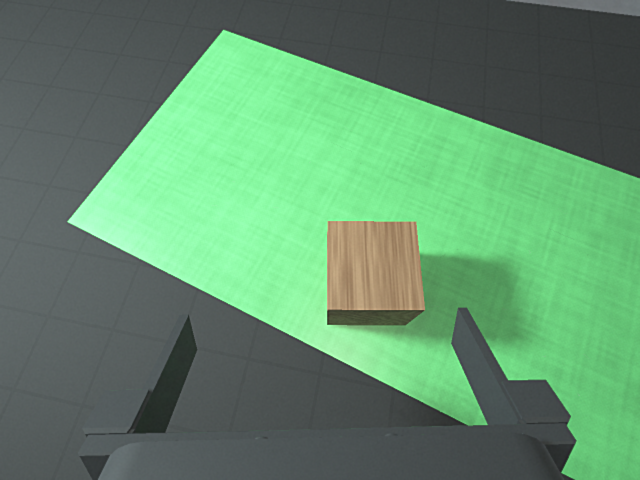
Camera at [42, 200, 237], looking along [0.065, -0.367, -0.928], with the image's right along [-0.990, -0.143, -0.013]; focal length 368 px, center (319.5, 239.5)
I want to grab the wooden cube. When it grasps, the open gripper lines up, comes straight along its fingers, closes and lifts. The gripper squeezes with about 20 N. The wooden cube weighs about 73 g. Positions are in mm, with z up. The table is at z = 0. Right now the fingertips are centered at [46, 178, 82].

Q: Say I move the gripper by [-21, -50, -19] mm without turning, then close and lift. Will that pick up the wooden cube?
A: No

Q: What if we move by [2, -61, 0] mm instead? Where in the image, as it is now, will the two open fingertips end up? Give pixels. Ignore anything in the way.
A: [225, 199] and [451, 193]

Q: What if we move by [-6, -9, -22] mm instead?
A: [226, 320] and [452, 314]

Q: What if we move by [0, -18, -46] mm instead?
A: [230, 310] and [426, 305]

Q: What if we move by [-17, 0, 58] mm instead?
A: [184, 309] and [590, 298]

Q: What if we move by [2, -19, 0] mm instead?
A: [200, 285] and [448, 278]

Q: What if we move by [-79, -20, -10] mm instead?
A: [386, 315] and [628, 309]

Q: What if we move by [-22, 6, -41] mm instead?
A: [259, 360] and [471, 355]
